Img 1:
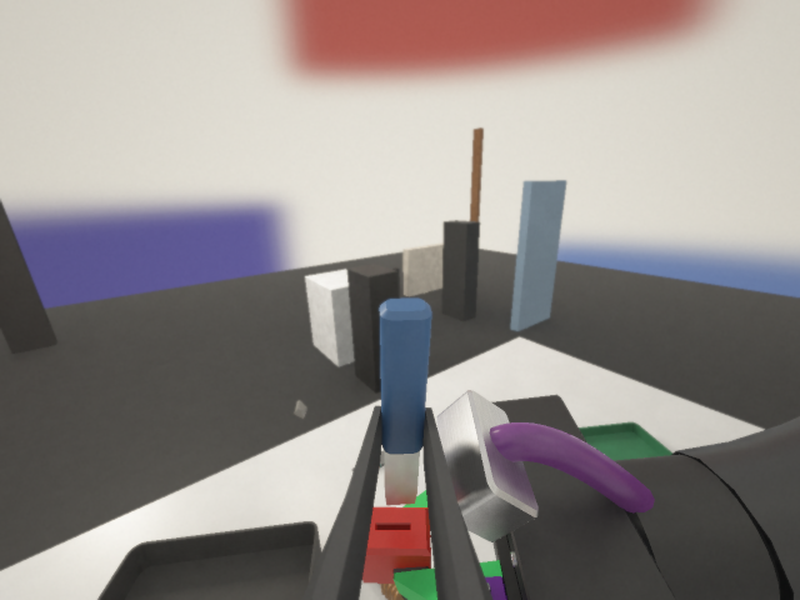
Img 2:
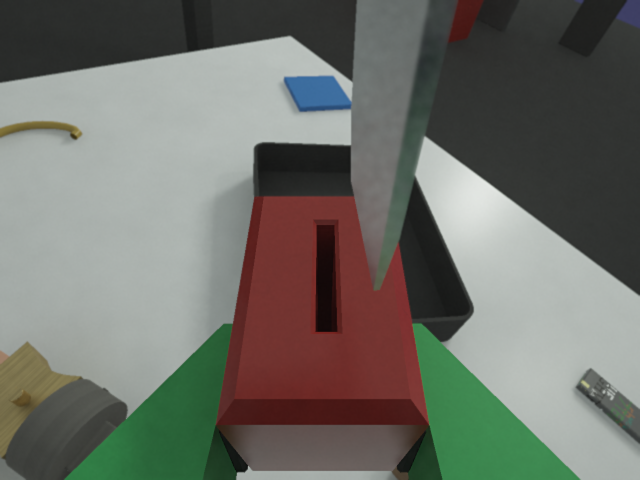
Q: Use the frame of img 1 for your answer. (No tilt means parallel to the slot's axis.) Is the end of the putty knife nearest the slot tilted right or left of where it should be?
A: left
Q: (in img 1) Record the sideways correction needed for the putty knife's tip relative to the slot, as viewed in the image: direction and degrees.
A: Right, 3°
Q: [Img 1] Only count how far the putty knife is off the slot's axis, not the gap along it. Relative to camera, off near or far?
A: Far
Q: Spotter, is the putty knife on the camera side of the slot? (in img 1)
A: No
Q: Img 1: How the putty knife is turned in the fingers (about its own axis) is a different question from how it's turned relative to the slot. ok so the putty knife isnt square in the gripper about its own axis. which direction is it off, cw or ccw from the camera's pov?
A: ccw
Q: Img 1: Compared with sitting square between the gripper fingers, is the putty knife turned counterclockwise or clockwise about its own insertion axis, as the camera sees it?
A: Counterclockwise
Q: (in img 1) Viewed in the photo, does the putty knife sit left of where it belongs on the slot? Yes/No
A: No
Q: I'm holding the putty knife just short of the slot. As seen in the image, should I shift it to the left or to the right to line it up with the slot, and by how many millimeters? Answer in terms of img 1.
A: To the left, 4 mm
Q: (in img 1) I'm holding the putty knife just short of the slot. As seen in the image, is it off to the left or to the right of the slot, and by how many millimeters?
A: To the right, 4 mm
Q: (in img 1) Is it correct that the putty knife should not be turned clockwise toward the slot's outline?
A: No
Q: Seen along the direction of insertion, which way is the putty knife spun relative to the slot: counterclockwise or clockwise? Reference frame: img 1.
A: It's spun counterclockwise.
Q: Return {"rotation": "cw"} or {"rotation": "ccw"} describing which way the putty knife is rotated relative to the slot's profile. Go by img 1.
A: {"rotation": "ccw"}
